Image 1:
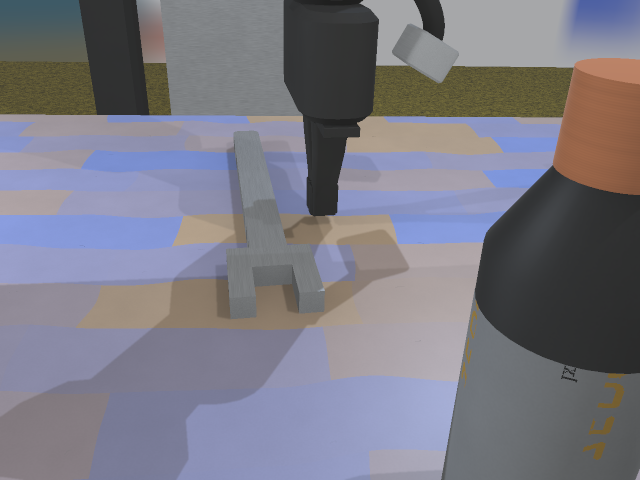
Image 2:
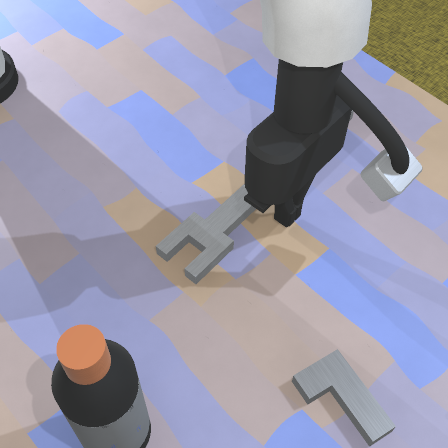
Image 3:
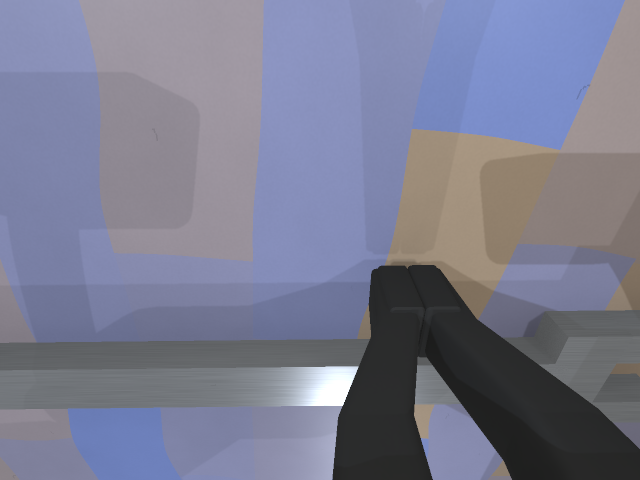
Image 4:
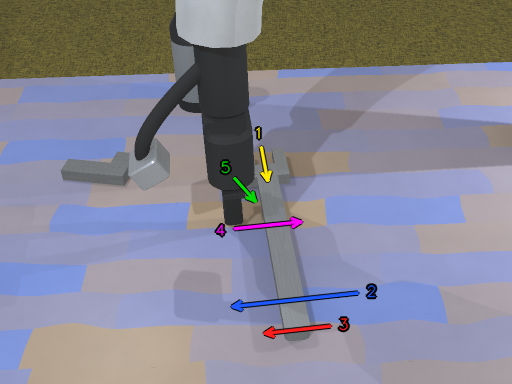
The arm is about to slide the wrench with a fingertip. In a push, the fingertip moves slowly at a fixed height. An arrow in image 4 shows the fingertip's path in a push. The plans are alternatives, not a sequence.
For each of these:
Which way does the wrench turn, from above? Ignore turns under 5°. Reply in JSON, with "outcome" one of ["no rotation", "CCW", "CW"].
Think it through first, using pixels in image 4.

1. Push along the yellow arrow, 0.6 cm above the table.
Center of mass: (275, 223)
Path: (261, 147) to (267, 180)
The line of the push goes through the center of mass.
That leaves almost no lever to turn it.
Answer: {"outcome": "no rotation"}

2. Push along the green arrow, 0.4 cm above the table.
Center of mass: (275, 223)
Path: (234, 178) to (255, 200)
Looking along the push, its line passes 0.1 cm left of the center of mass.
That leaves almost no lever to turn it.
Answer: {"outcome": "no rotation"}
